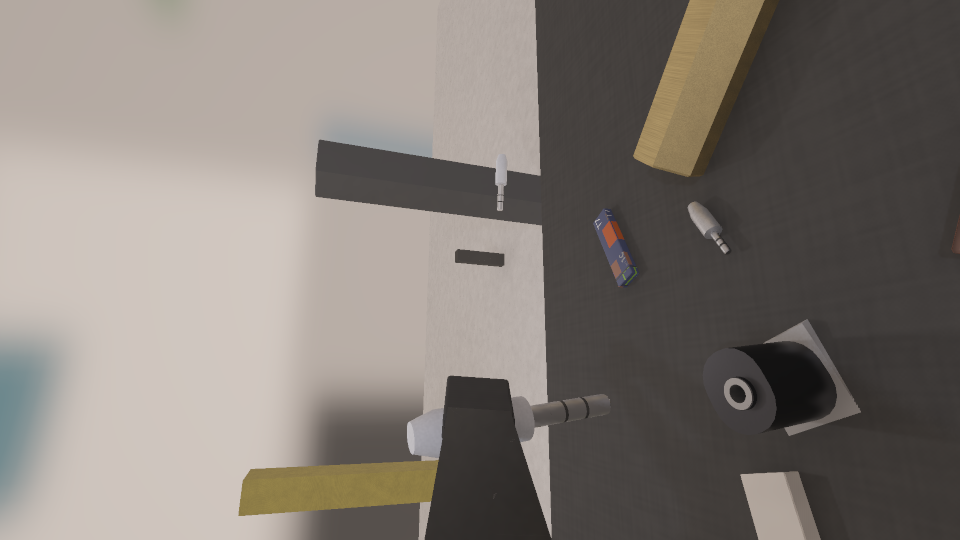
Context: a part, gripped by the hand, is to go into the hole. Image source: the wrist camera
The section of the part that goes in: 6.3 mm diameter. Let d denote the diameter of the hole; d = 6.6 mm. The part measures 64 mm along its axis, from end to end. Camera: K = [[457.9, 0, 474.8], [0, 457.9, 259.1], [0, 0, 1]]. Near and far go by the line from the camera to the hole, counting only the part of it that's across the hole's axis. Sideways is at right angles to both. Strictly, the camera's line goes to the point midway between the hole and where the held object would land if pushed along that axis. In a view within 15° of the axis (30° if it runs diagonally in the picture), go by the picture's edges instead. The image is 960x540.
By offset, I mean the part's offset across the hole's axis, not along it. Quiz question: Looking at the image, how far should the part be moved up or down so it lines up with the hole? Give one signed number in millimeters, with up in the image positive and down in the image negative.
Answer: -4 mm
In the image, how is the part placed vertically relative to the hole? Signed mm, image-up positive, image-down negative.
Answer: +4 mm
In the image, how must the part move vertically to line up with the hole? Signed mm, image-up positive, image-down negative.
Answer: -4 mm
